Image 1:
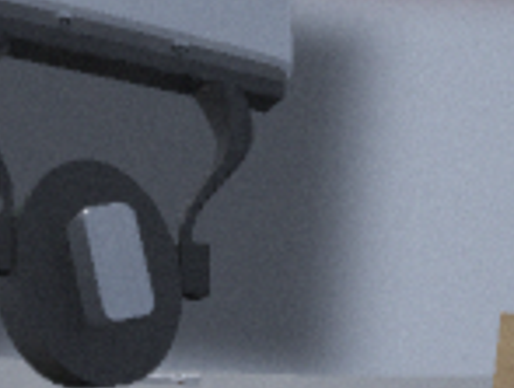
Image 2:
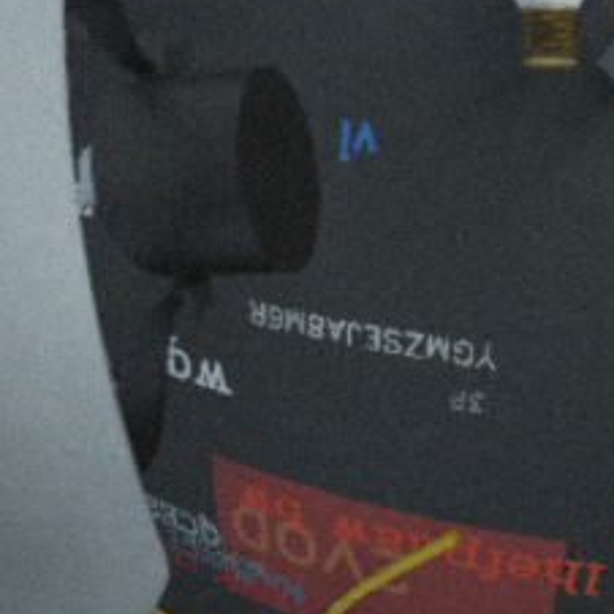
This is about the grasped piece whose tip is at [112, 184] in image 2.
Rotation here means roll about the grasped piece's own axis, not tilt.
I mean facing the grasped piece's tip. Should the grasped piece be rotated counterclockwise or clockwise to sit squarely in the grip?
Clockwise

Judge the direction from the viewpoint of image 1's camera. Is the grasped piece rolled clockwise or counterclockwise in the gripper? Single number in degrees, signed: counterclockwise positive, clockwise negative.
17

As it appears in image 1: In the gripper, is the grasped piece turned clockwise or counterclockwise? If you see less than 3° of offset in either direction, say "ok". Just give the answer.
Counterclockwise
